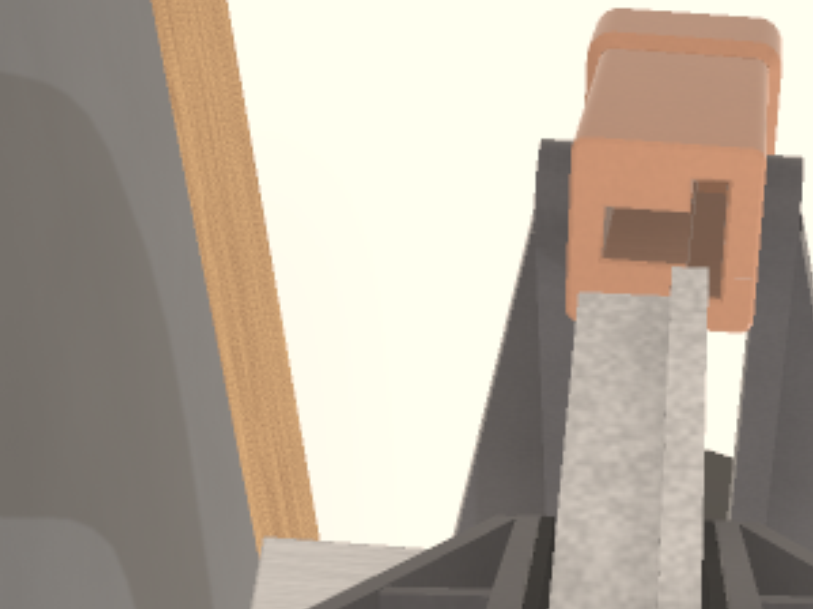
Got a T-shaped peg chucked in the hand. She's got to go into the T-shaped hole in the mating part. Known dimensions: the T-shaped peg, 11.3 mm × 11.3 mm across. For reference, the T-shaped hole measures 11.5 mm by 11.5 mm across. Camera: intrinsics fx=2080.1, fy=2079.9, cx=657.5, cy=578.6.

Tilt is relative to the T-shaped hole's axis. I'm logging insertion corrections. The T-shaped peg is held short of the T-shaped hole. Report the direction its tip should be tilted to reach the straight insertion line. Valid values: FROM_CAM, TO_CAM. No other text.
FROM_CAM
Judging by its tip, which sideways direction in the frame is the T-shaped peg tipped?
Left
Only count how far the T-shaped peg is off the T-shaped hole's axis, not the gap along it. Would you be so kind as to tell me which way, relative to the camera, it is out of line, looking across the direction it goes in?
Away from the camera
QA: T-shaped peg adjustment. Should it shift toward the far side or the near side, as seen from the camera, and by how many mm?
Near side, 2.5 mm
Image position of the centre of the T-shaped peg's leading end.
(641, 317)
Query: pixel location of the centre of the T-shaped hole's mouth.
(663, 238)
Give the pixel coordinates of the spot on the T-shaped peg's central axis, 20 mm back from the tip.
(633, 465)
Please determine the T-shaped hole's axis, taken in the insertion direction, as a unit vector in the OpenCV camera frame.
[0.05, -0.46, 0.89]
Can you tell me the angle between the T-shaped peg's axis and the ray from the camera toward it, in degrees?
38 degrees
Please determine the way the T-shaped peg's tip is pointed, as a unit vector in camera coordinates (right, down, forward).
[0.03, -0.70, 0.71]
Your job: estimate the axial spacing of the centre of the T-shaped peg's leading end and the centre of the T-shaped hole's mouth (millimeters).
15.3 mm
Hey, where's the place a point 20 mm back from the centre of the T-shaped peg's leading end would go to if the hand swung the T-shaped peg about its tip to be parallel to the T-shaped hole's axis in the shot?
(627, 403)
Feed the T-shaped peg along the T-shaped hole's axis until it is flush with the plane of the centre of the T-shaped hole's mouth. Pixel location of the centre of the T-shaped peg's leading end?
(650, 261)
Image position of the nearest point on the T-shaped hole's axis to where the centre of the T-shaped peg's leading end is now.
(655, 292)
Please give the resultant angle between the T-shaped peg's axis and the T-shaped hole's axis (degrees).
17 degrees
